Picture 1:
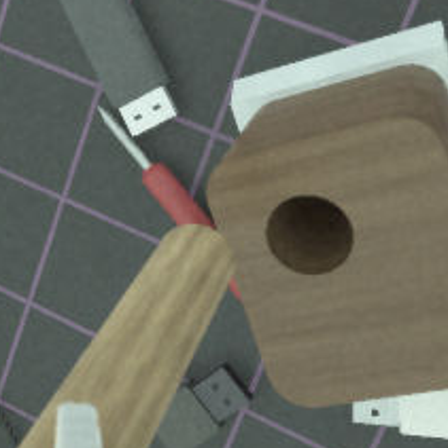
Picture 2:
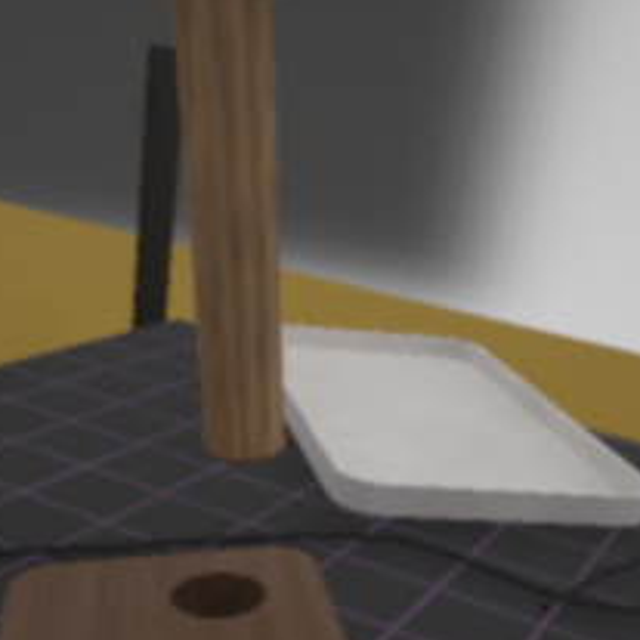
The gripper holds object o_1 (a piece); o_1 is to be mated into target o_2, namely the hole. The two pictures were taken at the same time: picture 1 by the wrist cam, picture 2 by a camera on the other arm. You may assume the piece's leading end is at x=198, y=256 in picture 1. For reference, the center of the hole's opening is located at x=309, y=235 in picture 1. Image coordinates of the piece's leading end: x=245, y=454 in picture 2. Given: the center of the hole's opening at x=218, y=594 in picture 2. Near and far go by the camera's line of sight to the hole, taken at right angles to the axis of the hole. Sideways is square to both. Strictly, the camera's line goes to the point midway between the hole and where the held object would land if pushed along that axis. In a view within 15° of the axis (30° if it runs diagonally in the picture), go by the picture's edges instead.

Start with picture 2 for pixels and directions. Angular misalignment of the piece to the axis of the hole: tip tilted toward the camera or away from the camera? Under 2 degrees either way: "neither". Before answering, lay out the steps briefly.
If it were straight, the piece would be seen about 69° from end-on
It's seen about 69° from end-on
Its back end leans 69 - 69 = 0°
=> neither

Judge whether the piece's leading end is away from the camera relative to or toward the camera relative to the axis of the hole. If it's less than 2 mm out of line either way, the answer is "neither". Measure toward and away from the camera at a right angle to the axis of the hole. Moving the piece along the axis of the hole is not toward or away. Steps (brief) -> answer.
Picture 2: tip at x=245, y=454, hole at x=218, y=594
Picture 1: tip at x=198, y=256, hole at x=309, y=235
Let g be the gap along the axis, d the offset away from picture 2's camera, and s the offset to the right in picture 2
s ≈ 6.6 mm
In picture 2 it looks 26.7 mm out along the axis: 0.88 g + 0.48 d - 0.01 s = 26.7
In picture 1 it looks -18.5 mm across the axis (right is positive): -0.86 d - 0.51 s = -18.5
Solving: g = 20.8 mm, d = 17.6 mm
=> away
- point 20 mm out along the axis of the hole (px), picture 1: x=294, y=273
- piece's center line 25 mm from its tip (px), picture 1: x=165, y=312
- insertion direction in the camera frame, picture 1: [0.35, -0.31, 0.88]
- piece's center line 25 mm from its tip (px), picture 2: x=238, y=322
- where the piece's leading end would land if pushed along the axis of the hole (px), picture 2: x=249, y=551
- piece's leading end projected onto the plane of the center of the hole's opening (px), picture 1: x=221, y=218
